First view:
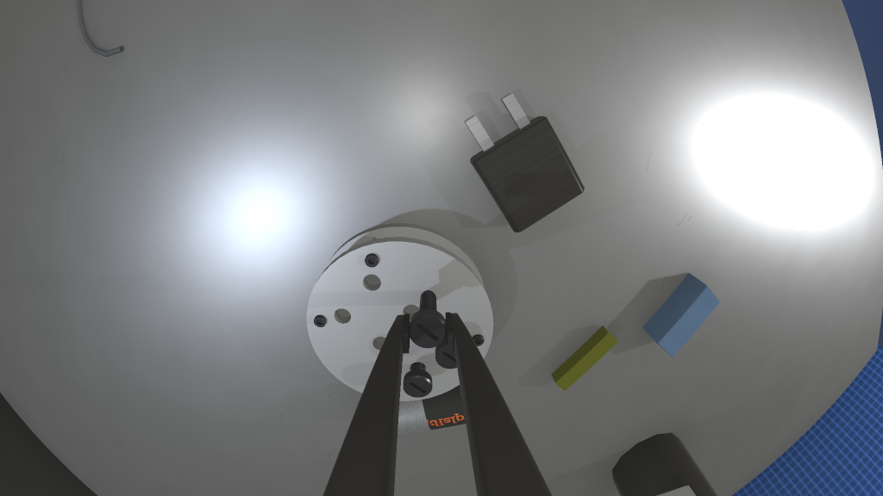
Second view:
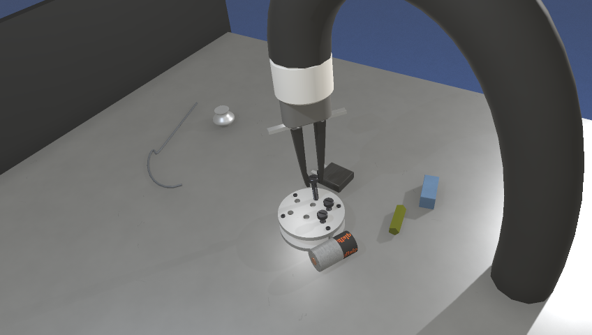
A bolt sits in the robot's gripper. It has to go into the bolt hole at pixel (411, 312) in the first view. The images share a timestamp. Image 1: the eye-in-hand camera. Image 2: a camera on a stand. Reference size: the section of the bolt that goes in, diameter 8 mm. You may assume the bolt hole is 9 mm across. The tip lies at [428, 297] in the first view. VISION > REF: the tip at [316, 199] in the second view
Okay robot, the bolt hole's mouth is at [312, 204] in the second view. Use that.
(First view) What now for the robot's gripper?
Tilt the bolt's back end 7° away from the camera, pivoting on its tip. Shift the bolt 8.3 mm left and 8.8 mm away from the camera. Then push it straight in.
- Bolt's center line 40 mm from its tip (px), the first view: [427, 330]
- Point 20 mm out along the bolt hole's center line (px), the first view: [410, 333]
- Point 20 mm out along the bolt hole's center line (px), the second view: [312, 195]
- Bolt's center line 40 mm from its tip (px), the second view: [313, 177]
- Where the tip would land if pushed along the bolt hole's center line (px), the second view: [316, 199]
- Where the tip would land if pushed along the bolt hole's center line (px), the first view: [428, 297]
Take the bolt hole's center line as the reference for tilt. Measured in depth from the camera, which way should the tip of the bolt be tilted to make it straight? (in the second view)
Away from the camera
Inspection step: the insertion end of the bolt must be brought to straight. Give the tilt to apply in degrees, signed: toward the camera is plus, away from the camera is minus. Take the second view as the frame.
-7°
